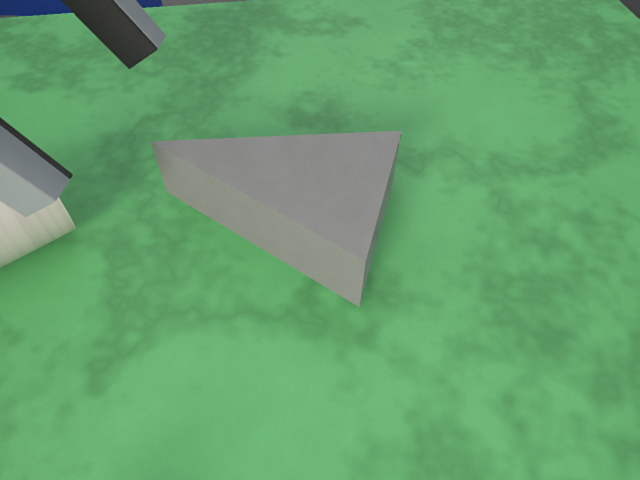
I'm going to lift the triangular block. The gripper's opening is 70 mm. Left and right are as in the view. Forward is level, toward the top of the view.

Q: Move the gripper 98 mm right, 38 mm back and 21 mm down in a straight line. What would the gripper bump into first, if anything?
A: The triangular block
